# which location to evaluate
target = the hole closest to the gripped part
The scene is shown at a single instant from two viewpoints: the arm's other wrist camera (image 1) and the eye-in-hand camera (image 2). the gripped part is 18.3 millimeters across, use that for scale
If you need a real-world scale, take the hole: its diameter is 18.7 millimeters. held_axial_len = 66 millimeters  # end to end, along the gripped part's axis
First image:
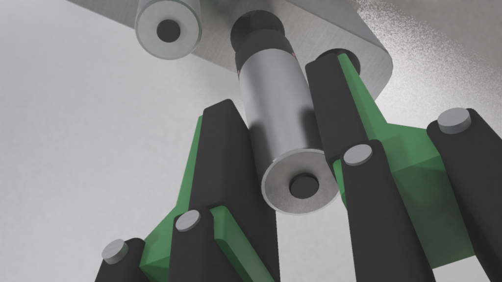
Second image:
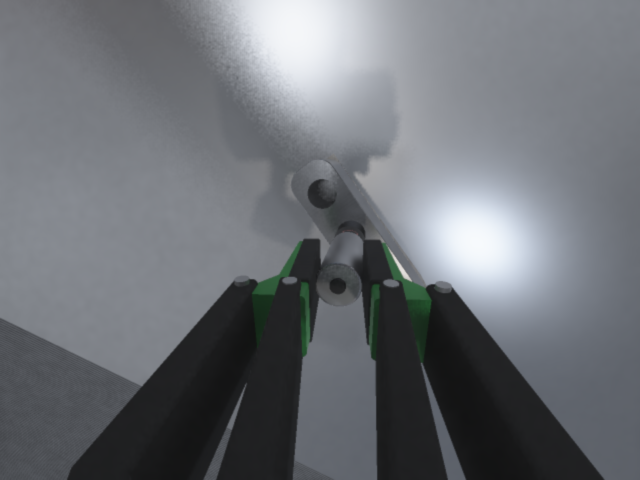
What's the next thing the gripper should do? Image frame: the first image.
It's lined up and straight, so slide it straight in.
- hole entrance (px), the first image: (257, 36)
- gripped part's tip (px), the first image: (263, 56)
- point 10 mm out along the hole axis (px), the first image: (261, 48)
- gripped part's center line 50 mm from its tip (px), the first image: (291, 144)
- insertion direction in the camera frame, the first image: [-0.11, -0.56, 0.83]
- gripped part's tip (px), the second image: (349, 241)
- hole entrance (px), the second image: (351, 234)
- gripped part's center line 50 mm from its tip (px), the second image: (341, 271)
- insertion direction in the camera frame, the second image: [0.16, -0.25, 0.95]
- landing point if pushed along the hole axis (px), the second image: (351, 234)
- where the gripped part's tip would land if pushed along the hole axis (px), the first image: (257, 36)
